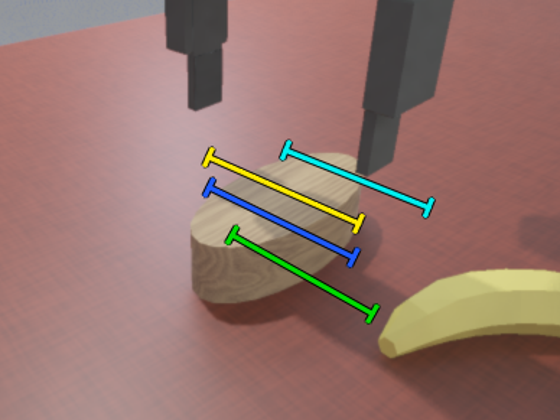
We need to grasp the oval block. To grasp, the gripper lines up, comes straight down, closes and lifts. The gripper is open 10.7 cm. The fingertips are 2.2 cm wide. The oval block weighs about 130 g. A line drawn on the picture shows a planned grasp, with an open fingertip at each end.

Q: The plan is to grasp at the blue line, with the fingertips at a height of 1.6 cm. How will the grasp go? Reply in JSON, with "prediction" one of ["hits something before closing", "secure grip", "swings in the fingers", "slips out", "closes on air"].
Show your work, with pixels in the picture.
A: Open fingertips: (209, 187) and (353, 257)
Way in: clear.
The fingers overlap it by 1.9 cm from their tips.
Width at the pads: 6.0 cm
Once gripped, the pads press on it head-on.
Weight: about 130 g
Center of mass: (281, 220), 0.1 cm horizontally from the middle of where it's gripped
The pads can hold that.
Answer: {"prediction": "secure grip"}
